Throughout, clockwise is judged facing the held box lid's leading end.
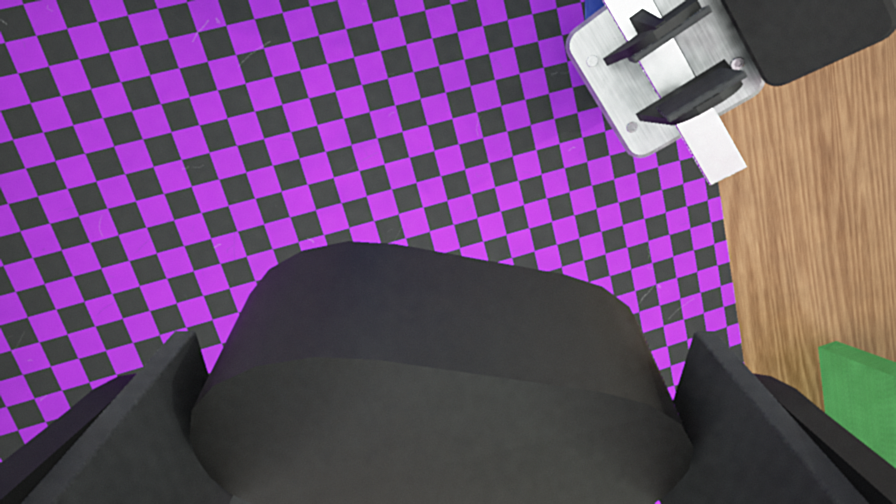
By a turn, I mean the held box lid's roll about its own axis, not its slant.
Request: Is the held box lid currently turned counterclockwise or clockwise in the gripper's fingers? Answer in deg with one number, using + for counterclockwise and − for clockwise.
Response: 12.9
